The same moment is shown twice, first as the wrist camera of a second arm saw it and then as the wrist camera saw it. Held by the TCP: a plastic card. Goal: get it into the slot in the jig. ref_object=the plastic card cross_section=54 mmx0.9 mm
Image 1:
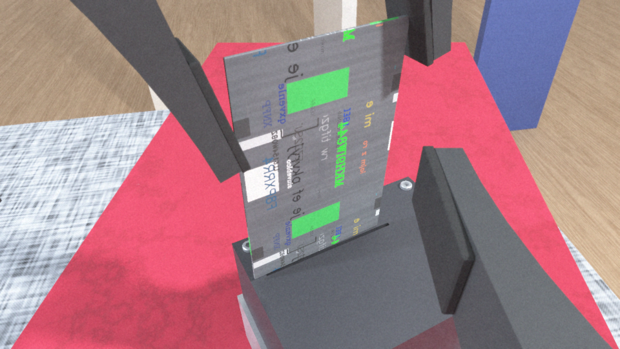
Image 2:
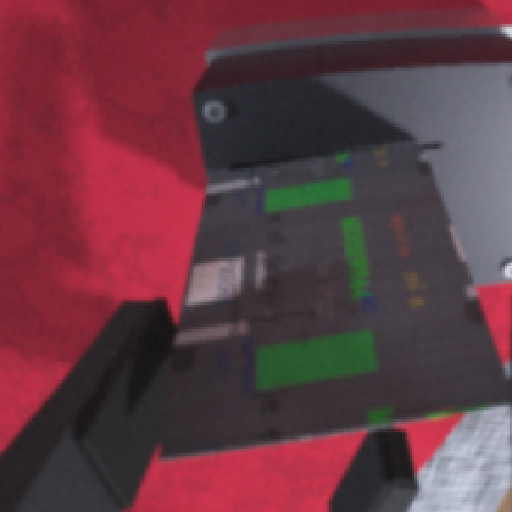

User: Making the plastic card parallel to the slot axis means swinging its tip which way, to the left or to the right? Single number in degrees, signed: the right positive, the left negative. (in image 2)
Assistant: 1
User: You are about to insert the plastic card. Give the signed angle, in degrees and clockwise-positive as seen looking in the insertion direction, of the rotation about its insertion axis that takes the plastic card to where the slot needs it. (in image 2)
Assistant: +2°
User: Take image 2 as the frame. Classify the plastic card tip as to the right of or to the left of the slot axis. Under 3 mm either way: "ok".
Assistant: Left
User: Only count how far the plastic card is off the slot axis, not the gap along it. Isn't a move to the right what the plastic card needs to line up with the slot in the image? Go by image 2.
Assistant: Yes
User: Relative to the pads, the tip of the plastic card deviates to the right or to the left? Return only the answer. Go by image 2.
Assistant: Left
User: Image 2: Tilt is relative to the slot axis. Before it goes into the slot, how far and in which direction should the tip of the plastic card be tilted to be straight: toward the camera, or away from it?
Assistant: 4° away from the camera
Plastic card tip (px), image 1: (319, 249)
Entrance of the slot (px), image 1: (330, 247)
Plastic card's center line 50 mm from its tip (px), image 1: (321, 147)
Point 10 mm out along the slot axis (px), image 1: (330, 229)
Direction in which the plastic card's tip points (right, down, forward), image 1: [0.00, 0.75, 0.66]
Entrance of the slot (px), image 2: (334, 154)
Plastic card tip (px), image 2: (315, 158)
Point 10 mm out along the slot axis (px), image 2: (335, 170)
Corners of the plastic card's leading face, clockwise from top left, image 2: (215, 173), (416, 143), (416, 146), (215, 177)
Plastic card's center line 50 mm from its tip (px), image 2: (321, 280)
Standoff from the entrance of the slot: 1.4 mm
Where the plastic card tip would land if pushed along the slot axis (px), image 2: (315, 156)
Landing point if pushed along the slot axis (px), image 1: (319, 252)
